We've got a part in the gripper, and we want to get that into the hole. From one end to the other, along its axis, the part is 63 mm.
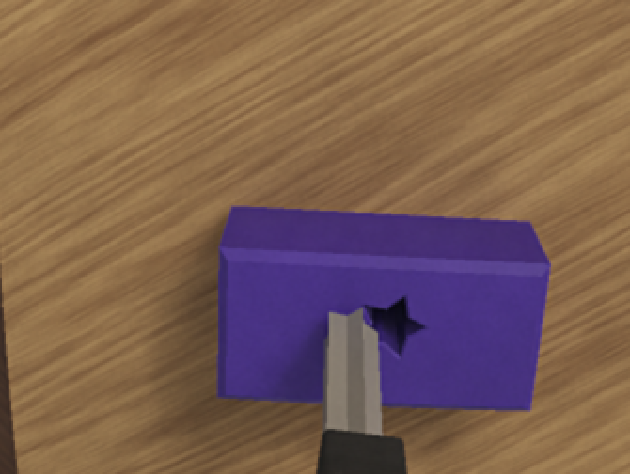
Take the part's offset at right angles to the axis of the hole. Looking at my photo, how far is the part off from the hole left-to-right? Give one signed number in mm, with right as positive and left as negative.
-8.0 mm
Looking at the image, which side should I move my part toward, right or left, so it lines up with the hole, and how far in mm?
Right, 8.0 mm
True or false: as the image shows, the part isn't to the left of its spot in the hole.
False
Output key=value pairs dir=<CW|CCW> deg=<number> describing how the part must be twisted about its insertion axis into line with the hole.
dir=CCW deg=5
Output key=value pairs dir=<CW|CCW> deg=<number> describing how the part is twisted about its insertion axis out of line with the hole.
dir=CW deg=5
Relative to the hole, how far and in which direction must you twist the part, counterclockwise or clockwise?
Twist it 5° counterclockwise.
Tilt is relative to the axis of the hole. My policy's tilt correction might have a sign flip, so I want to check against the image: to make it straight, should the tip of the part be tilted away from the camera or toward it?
The tip should be tilted away from the camera.
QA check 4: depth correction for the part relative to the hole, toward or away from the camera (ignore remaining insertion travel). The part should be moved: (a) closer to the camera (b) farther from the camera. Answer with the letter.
b
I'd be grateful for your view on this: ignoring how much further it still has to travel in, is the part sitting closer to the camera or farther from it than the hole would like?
closer
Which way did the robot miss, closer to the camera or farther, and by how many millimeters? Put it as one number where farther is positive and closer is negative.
-1.1 mm
